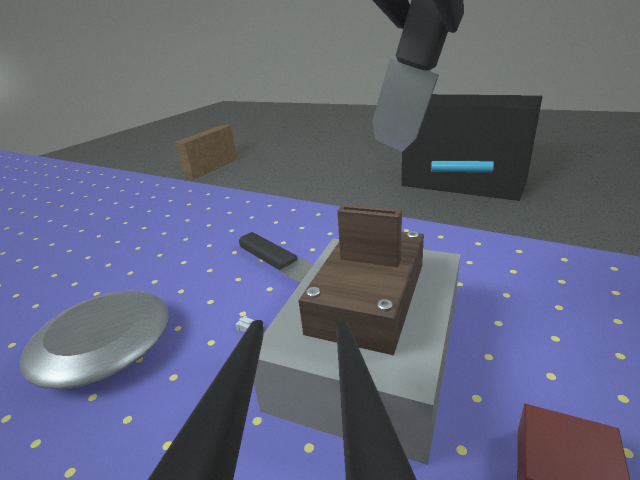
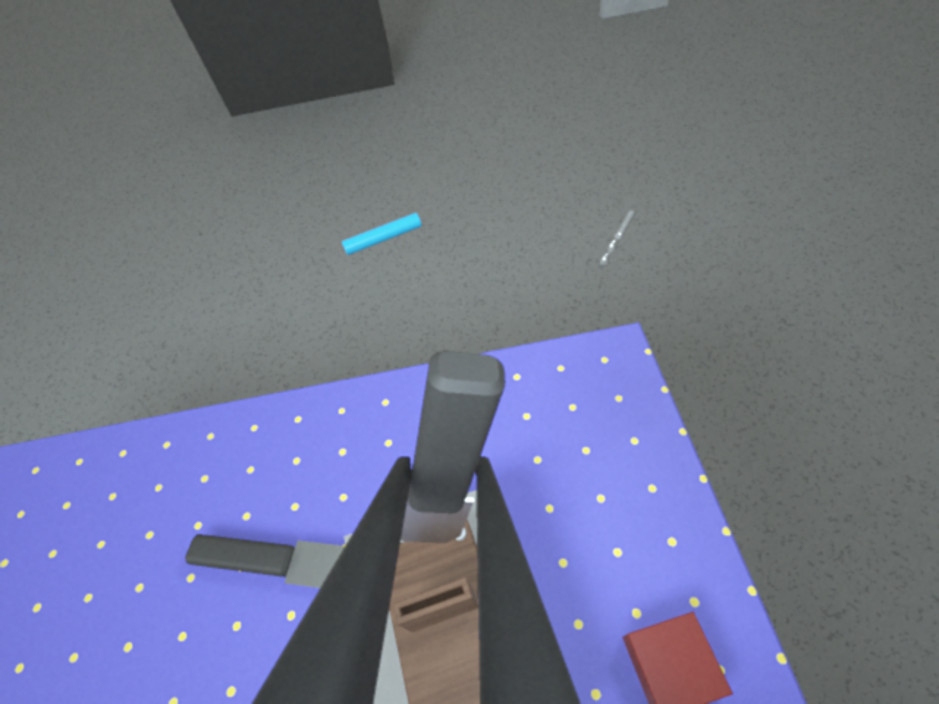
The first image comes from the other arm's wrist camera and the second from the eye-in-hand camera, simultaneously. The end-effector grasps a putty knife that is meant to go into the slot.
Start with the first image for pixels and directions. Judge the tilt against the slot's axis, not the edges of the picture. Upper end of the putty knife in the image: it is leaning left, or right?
right
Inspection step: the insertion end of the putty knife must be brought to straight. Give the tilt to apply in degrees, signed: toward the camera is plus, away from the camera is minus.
2°
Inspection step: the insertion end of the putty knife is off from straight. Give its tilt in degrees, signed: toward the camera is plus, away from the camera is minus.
-2°
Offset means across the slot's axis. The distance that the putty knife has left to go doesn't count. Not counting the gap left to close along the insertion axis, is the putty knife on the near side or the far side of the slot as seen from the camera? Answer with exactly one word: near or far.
far
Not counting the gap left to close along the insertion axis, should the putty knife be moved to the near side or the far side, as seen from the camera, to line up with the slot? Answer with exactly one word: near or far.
near
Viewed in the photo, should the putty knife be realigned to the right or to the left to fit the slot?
Left
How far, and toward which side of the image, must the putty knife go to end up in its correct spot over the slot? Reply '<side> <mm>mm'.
left 9.7mm
